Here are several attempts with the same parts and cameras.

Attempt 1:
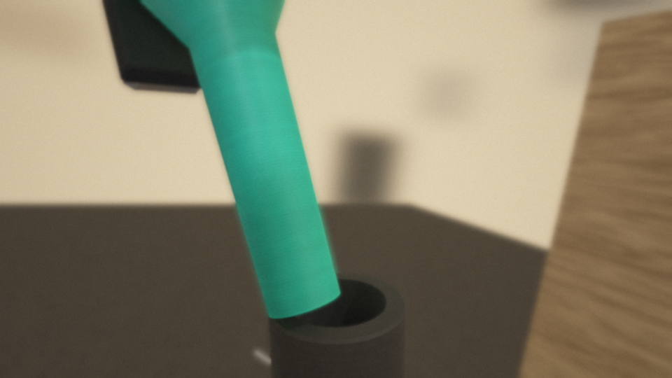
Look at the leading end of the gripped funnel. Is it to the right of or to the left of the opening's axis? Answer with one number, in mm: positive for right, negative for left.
-5.0
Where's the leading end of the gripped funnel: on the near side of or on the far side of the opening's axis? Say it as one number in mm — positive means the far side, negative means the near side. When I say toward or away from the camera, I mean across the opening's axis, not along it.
-5.3
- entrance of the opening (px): (337, 299)
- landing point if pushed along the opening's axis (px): (305, 318)
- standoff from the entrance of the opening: 2.4 mm

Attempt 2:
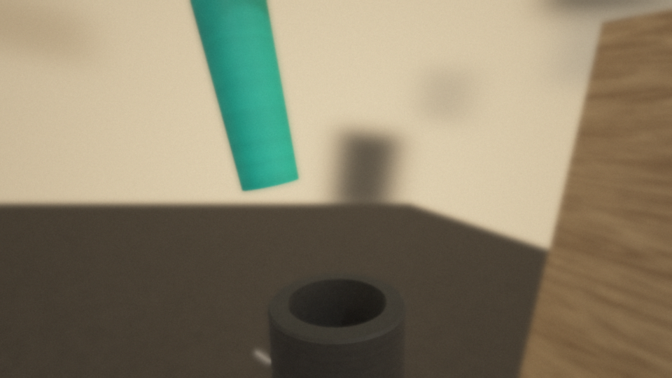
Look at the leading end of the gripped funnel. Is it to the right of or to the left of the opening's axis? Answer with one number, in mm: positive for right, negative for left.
-10.6
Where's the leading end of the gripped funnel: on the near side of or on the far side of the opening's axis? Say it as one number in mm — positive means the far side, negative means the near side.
10.8
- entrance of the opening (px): (337, 299)
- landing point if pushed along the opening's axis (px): (276, 277)
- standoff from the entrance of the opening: 18.0 mm
